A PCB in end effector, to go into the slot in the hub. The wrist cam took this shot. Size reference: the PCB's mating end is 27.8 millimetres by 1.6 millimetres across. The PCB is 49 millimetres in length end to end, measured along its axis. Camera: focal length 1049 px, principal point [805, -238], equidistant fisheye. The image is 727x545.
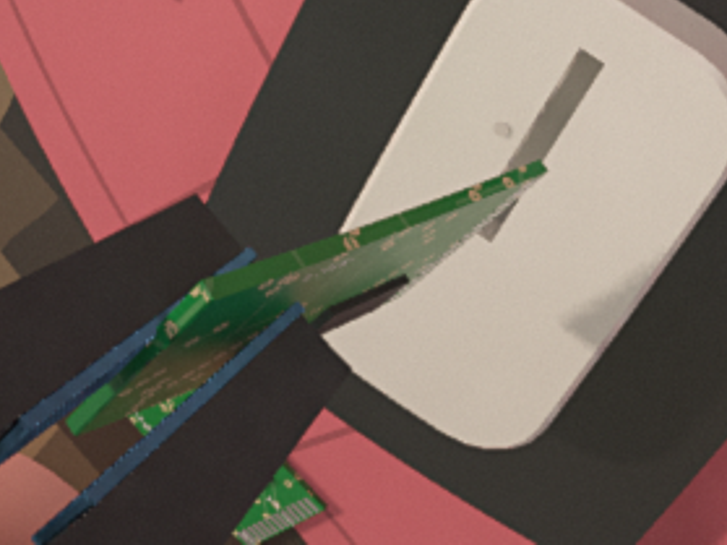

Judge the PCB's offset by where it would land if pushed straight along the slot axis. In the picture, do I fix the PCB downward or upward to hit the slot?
Fix it upward in the picture.
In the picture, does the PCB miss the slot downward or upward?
It misses downward in the picture.
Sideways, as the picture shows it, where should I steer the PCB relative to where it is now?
Further right
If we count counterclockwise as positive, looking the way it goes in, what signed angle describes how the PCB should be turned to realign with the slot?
14°
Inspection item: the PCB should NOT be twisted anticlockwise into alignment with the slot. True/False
False
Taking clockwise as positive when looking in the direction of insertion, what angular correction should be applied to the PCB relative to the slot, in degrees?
-14°
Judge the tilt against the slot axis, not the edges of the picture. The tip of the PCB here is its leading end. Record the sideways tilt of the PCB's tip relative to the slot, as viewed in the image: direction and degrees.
Right, 12°
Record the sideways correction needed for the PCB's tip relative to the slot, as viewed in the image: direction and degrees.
Left, 12°
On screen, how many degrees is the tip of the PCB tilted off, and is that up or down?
7°, down
